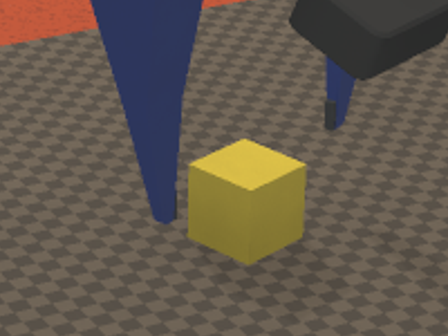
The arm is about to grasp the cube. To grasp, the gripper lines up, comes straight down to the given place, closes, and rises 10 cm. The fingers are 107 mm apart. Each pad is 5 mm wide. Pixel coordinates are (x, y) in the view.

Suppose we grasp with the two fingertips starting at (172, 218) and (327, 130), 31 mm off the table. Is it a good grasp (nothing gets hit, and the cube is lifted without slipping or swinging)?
Yes.
